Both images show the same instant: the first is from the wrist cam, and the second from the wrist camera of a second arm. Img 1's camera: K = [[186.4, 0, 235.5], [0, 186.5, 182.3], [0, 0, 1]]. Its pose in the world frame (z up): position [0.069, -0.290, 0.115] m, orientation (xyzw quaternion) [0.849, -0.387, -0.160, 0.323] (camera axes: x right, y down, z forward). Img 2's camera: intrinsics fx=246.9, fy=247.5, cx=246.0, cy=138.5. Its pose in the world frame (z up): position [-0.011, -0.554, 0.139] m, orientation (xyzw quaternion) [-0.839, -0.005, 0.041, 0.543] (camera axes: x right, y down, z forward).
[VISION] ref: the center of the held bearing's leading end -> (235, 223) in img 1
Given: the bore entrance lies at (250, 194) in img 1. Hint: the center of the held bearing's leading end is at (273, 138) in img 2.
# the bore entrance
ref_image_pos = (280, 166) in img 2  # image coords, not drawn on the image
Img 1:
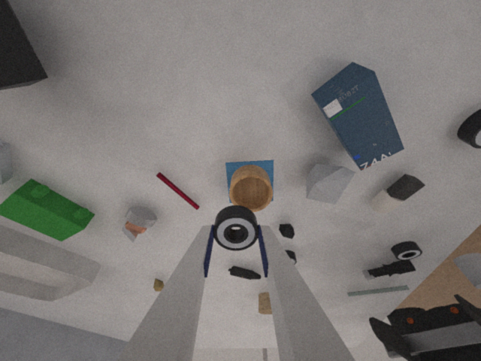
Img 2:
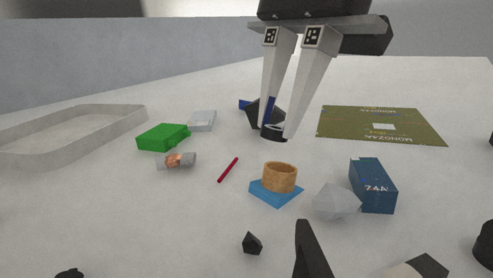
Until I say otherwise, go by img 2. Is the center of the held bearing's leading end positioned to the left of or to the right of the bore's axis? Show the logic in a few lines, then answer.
Leading end at (273, 138), bore at (280, 166)
Gap along the axis ≈ 24.9 mm
Pushed straight in, it lands at (269, 164)
Its miss has a component of 12.0 px left
Scale that way ≈ 1.1 px/mm
Offset = 12.0 / 1.1 = 10.9 mm
So: left

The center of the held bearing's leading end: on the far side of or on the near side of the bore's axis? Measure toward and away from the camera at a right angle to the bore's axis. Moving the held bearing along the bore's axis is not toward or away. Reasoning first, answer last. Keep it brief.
Img 2: leading end at (273, 138), bore at (280, 166)
Img 1: leading end at (235, 223), bore at (250, 194)
Let g be the gap along the axis, d the offset away from img 2's camera, and s the offset to the right in img 2
s ≈ -10.9 mm
In img 2 it looks 24.2 mm out along the axis: 0.95 g + 0.32 d + 0.01 s = 24.2
In img 1 it looks 16.8 mm out along the axis: 0.51 g - 0.69 d - 0.52 s = 16.8
Solving: g = 24.8 mm, d = 2.2 mm
So: far side

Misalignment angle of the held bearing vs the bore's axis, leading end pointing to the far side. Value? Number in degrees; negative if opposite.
0
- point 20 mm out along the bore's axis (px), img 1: (251, 211)
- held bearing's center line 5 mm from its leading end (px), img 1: (235, 228)
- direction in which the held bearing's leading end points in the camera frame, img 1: [0.00, -0.42, 0.91]
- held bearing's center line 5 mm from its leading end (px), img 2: (274, 132)
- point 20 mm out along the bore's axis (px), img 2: (284, 145)
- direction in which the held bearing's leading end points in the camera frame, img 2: [-0.19, 0.95, 0.24]
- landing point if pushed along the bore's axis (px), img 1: (237, 201)

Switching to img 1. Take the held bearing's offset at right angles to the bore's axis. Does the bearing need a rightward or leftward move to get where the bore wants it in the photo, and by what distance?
Rightward, 9.5 mm

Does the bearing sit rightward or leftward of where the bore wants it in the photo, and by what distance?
Leftward, 9.5 mm
